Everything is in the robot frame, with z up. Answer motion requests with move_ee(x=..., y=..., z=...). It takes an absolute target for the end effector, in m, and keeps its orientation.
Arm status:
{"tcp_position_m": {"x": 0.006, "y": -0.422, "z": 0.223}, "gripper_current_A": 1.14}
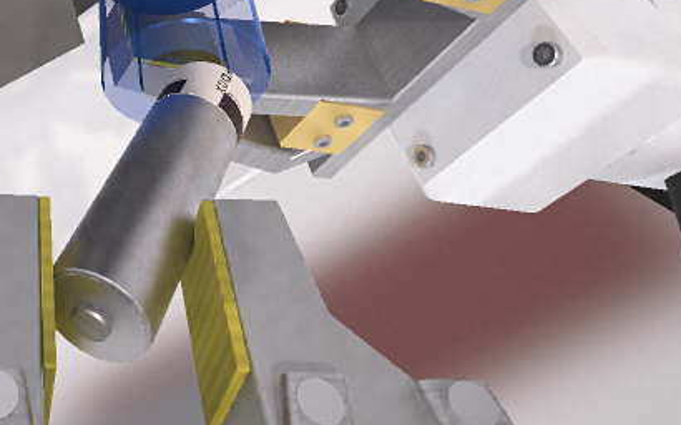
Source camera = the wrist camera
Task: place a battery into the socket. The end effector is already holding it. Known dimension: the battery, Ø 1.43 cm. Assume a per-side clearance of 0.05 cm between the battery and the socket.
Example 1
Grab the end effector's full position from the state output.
{"x": 0.006, "y": -0.422, "z": 0.223}

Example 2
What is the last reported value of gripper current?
1.14 A
